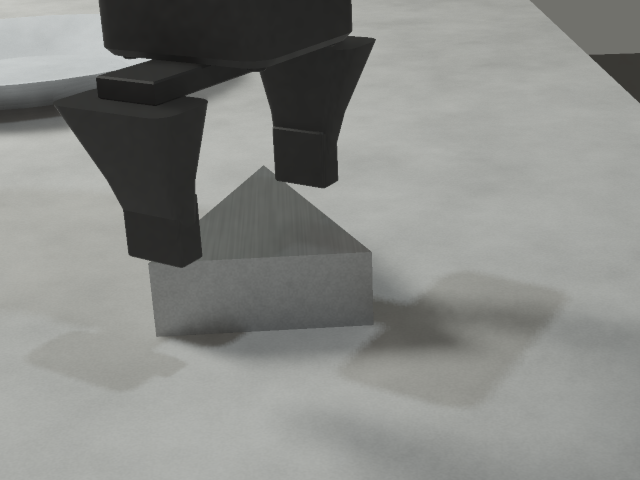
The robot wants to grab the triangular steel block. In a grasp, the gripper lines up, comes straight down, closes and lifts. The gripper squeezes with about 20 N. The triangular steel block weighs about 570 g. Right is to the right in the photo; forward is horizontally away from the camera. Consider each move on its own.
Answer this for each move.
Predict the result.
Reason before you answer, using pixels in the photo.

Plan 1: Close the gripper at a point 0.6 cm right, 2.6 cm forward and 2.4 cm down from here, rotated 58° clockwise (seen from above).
Open fingertips: [178, 259] and [363, 252]
Their height above the table: 1.2 cm
Way in: clear.
The fingers overlap it by 1.2 cm from their tips.
Width at the pads: 4.9 cm
Once gripped, the pads press on it about 20° from head-on.
Weight: about 570 g
Center of mass: [263, 256], 0.1 cm horizontally from the middle of where it's gripped
The pads can hold that.
Answer: It's held firmly, and lifts cleanly.

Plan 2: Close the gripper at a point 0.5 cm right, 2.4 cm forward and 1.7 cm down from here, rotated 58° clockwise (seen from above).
Open fingertips: [173, 240] and [361, 234]
Their height above the table: 1.9 cm
Way in: clear.
The fingers overlap it by 0.5 cm from their tips.
Width at the pads: 5.0 cm
Once gripped, the pads press on it about 20° from head-on.
Weight: about 570 g
Center of mass: [263, 256], 0.2 cm horizontally from the middle of where it's gripped
The pads can hold that.
Answer: It's held firmly, and lifts cleanly.

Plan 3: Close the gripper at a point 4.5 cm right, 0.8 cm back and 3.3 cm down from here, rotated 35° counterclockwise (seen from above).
Open fingertips: [385, 281] and [409, 373]
Their height above the table: 0.3 cm
Way in: clear.
The fingers overlap it by 2.1 cm from their tips.
They only catch its edge, so the first finger pushes it aside.
Answer: A finger catches its edge, and pushes it aside.

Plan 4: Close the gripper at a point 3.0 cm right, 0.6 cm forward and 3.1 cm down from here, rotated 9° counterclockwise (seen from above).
Open fingertips: [305, 341] and [378, 261]
Their height above the table: 0.5 cm
Way in: clear.
The fingers overlap it by 1.9 cm from their tips.
They meet a corner or a slope.
That's too steep for friction to hold.
Answer: It slips out of the fingers as they lift.

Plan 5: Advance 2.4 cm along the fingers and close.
Open fingertips: [184, 329] and [302, 254]
Their height above the table: 1.2 cm
Way in: a finger hits the triangular steel block at [326, 223].
Answer: A finger hits the triangular steel block on the way in.

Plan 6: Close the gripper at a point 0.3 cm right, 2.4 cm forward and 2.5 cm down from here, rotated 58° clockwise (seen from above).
Open fingertips: [169, 263] and [355, 257]
Their height above the table: 1.1 cm
Way in: clear.
The fingers overlap it by 1.3 cm from their tips.
Width at the pads: 5.1 cm
Once gripped, the pads press on it about 20° from head-on.
Weight: about 570 g
Center of mass: [263, 256], 0.1 cm horizontally from the middle of where it's gripped
The pads can hold that.
Answer: It's held firmly, and lifts cleanly.

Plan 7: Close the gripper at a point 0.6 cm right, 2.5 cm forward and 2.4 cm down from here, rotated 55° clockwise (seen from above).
Open fingertips: [179, 260] and [365, 249]
Their height above the table: 1.2 cm
Way in: clear.
The fingers overlap it by 1.2 cm from their tips.
Width at the pads: 4.9 cm
Once gripped, the pads press on it about 20° from head-on.
Weight: about 570 g
Center of mass: [263, 256], 0.0 cm horizontally from the middle of where it's gripped
The pads can hold that.
Answer: It's held firmly, and lifts cleanly.

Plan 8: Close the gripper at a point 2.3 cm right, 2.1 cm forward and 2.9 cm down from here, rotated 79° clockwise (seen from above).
Open fingertips: [239, 262] and [415, 282]
Their height above the table: 0.7 cm
Way in: a finger hits the triangular steel block at [245, 206].
Answer: A finger hits the triangular steel block on the way in.
